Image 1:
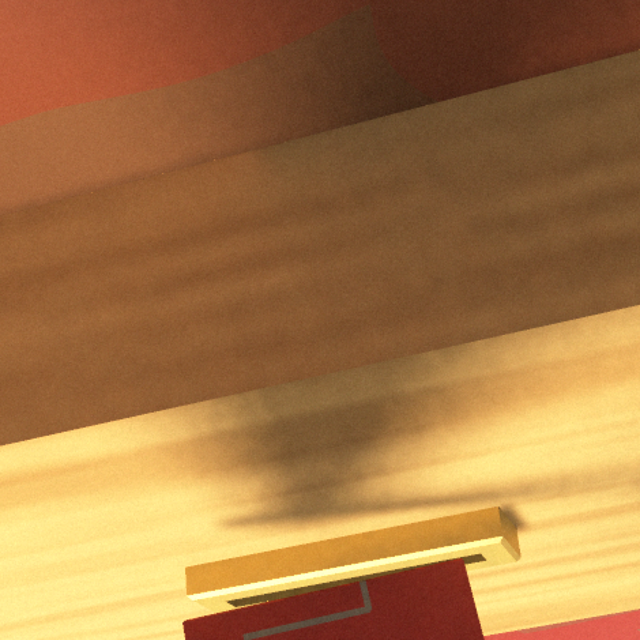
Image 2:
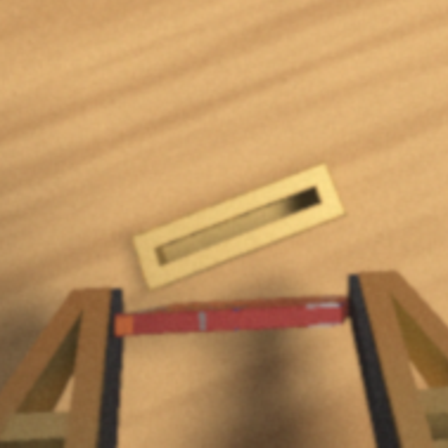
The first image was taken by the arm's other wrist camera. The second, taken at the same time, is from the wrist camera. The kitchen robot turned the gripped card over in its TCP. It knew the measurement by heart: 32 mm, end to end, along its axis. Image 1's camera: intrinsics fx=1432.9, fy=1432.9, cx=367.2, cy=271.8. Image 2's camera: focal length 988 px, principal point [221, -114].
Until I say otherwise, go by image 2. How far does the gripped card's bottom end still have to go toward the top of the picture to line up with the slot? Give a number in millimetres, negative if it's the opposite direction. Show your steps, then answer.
Leading end at [263, 306], slot at [238, 225]
Gap along the axis ≈ 3.4 mm
Pushed straight in, it lands at [263, 305]
Its miss has a component of 79.7 px toward the bottom of the picture
Scale that way ≈ 7.64 px/mm
Offset = 79.7 / 7.64 = 10.4 mm
So: 10.4

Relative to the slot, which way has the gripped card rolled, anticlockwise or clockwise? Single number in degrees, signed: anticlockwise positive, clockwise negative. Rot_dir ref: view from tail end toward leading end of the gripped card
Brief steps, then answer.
Across its leading end, its midline runs from [263, 298] to [264, 315]
Matched to the slot, that would run from [260, 298] to [266, 314]
So it's rolled about 17° clockwise
So: -17

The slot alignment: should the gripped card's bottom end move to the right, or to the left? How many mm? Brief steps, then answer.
Leading end at [263, 306], slot at [238, 225]
Gap along the axis ≈ 3.4 mm
Pushed straight in, it lands at [263, 305]
Its miss has a component of 24.4 px to the right
Scale that way ≈ 7.17 px/mm
Offset = 24.4 / 7.17 = 3.4 mm
So: Left, 3.4 mm

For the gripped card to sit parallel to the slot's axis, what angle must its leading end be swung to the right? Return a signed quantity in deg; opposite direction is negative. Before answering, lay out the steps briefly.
Leading end at [263, 306]
30 mm back along its center line: [229, 319]
If it were straight, that would be at [262, 324]
The difference has a component of 33.5 px to the left
At about 9.42 px/mm, that's 33.5 / 9.42 = 3.6 mm
Its tail end leans asin(3.6 / 30) = 7° that way, so its leading end points to the right
So: -7

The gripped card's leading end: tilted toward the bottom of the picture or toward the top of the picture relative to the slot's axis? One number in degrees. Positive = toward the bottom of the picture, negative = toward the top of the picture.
1

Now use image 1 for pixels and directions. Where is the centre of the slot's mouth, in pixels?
[354, 581]

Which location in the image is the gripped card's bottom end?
[324, 591]

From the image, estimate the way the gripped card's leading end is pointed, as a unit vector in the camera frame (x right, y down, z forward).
[-0.22, -0.88, 0.43]

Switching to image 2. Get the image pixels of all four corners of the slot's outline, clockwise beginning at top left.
[153, 247], [315, 184], [322, 203], [159, 267]

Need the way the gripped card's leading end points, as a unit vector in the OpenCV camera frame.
[0.16, 0.35, 0.92]

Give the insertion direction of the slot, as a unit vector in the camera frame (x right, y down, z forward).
[0.04, 0.34, 0.94]

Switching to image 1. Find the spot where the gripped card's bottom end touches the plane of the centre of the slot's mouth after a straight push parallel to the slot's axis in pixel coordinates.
[320, 551]

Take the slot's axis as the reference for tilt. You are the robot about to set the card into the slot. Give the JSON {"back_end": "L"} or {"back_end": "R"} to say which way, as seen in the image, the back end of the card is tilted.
{"back_end": "R"}
